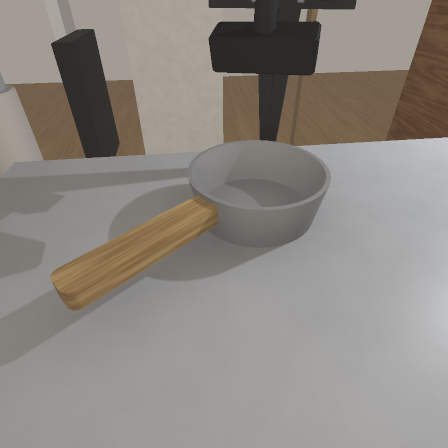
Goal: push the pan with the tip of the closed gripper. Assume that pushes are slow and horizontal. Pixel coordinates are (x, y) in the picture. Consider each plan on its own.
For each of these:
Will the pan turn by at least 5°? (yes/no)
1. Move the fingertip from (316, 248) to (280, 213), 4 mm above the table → yes
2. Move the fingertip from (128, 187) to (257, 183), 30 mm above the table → no
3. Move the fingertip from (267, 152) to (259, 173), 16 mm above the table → no
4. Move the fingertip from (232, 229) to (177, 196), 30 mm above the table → yes
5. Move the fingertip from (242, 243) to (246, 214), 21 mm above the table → no
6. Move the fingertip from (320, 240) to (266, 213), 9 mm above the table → no
